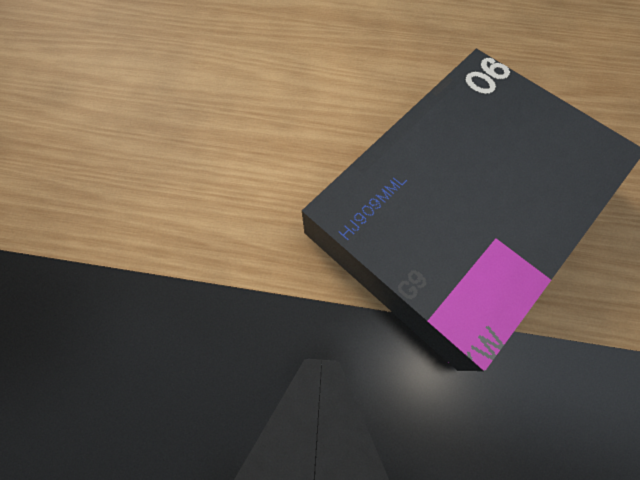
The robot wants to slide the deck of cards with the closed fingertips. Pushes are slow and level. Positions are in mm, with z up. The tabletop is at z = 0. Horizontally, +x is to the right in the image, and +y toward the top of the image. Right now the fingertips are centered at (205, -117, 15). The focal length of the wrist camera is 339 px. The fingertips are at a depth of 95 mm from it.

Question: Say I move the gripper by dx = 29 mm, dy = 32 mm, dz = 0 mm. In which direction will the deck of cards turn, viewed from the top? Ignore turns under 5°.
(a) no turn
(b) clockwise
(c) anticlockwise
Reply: a

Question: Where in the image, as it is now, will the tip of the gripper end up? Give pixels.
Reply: (414, 258)

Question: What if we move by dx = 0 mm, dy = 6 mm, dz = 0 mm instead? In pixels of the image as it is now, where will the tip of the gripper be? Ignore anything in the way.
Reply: (321, 345)

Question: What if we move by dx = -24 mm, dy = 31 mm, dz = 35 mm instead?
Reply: (210, 211)

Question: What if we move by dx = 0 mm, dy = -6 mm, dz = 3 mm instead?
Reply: (321, 388)
